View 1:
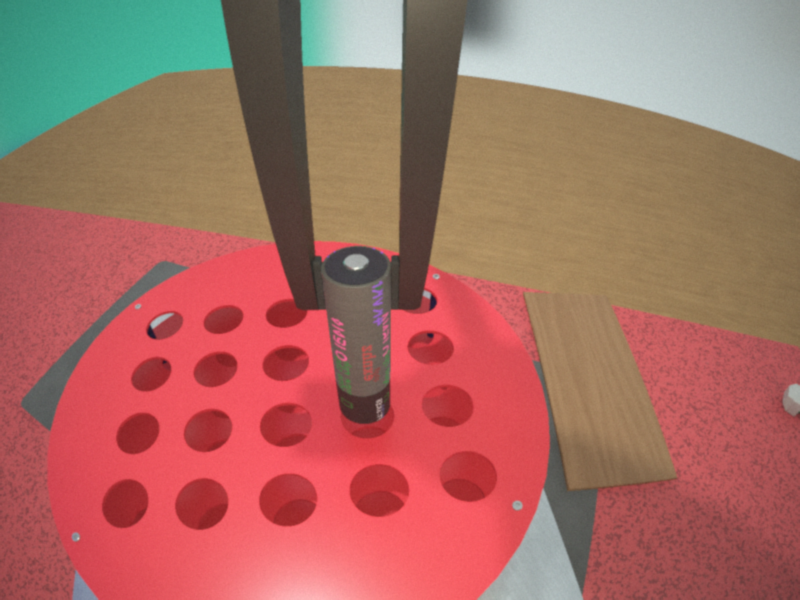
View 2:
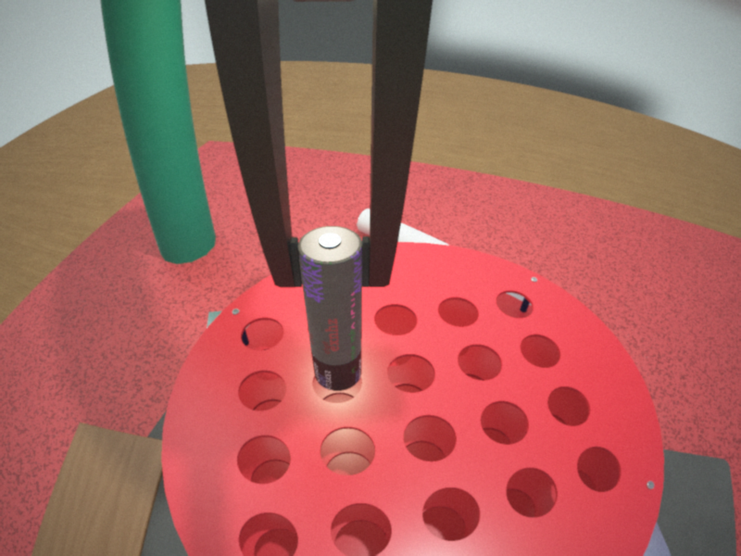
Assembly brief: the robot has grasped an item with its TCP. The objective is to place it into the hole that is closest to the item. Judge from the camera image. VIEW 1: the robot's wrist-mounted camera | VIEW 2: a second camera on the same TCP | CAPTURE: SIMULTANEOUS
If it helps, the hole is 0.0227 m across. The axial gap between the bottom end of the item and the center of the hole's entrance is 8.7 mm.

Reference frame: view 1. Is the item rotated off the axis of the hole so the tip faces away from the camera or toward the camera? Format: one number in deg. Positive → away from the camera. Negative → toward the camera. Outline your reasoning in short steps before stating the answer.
Tip at (364, 403)
50 mm back along its center line: (358, 313)
If it were straight, that would be at (358, 313)
The difference has a component of 0.0 px away from the camera
At about 2.08 px/mm, that's 0.0 / 2.08 = 0.0 mm
Its back end leans asin(0.0 / 50) = 0° that way
So: 0
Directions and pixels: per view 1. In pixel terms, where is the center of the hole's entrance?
(367, 415)
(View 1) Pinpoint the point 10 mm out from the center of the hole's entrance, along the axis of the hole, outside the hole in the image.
(366, 402)
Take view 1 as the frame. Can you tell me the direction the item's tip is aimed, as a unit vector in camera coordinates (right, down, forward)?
[-0.02, 0.75, 0.66]
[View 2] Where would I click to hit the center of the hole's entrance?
(337, 382)
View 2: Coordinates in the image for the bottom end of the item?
(338, 371)
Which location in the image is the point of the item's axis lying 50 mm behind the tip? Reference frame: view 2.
(332, 288)
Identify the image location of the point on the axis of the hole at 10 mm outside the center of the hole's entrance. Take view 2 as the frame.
(336, 369)
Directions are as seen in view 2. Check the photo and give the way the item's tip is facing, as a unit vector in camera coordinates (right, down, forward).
[-0.02, 0.75, 0.66]
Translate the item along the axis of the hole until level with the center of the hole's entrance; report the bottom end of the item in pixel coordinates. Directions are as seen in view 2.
(338, 382)
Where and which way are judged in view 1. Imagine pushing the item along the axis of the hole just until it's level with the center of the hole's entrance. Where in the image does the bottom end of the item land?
(365, 415)
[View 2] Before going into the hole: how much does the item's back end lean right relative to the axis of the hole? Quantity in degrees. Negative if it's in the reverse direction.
0
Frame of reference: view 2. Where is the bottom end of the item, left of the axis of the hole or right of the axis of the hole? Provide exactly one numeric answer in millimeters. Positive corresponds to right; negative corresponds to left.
0.7
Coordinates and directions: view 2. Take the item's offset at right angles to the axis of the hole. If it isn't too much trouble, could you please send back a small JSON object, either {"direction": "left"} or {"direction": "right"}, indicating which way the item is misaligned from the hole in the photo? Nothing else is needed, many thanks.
{"direction": "right"}
